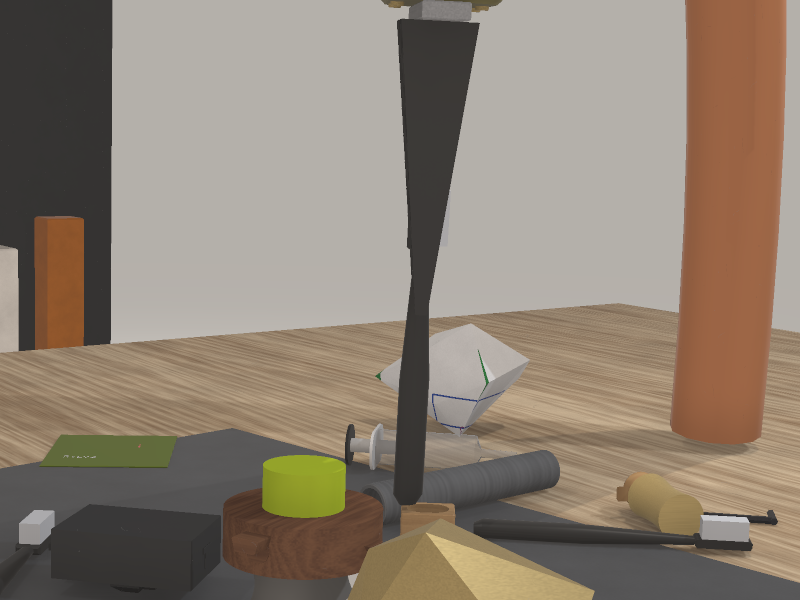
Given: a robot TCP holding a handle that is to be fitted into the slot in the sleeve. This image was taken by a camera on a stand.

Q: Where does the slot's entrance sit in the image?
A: (428, 508)
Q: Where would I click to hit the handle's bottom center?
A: (407, 503)
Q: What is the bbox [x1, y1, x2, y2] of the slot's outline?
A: [407, 503, 449, 512]
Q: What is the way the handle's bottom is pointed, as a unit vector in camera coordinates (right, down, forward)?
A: [-0.05, 0.98, 0.19]
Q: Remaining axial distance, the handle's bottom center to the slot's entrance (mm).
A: 2.0 mm
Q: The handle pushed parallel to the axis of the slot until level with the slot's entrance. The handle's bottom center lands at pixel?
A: (407, 508)
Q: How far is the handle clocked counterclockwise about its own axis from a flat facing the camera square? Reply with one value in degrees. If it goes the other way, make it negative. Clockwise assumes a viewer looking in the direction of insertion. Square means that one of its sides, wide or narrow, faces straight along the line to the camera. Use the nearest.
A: 32
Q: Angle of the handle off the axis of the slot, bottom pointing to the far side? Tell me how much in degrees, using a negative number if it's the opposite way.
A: 3
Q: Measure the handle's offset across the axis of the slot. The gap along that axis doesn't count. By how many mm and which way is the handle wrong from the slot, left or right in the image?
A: 8.3 mm left
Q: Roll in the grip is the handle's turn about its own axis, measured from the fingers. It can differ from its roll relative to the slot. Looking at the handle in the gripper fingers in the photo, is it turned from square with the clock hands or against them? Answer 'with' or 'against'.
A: against
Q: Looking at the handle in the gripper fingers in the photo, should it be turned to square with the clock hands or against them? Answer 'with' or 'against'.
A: with
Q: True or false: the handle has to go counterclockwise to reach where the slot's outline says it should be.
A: False.
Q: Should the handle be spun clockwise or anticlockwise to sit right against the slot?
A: clockwise
